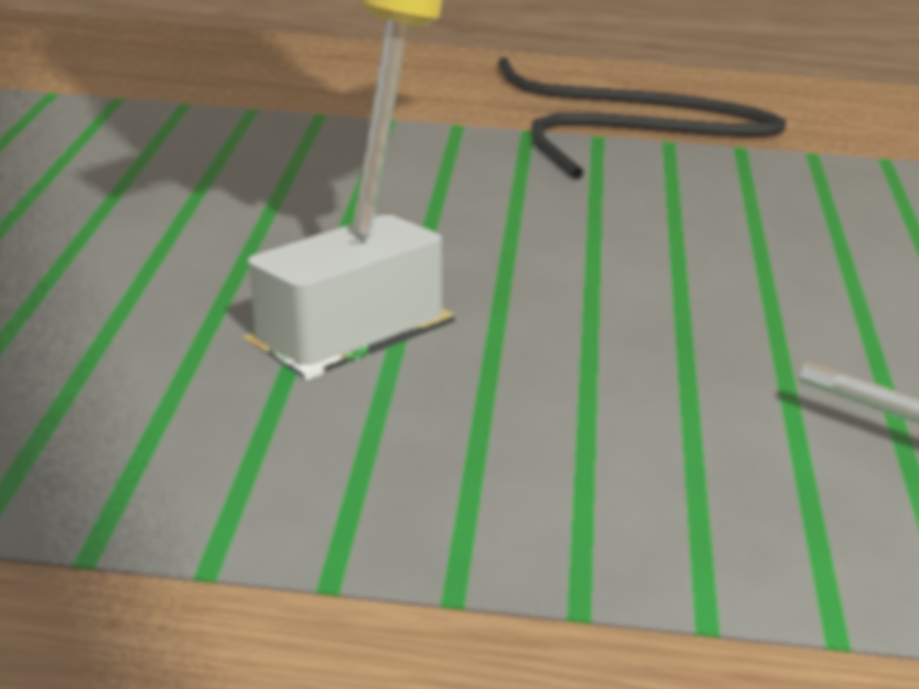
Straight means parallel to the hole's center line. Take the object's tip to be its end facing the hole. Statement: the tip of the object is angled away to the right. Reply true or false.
false
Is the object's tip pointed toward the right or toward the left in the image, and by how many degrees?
Toward the left, 12°
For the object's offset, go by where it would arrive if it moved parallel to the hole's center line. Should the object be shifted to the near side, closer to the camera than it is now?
Yes
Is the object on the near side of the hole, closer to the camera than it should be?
No
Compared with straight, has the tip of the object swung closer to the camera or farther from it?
closer
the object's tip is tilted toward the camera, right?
yes
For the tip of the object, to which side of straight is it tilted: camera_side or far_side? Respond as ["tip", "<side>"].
["tip", "camera_side"]
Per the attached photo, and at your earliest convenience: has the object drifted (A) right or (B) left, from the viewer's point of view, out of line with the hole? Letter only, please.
A
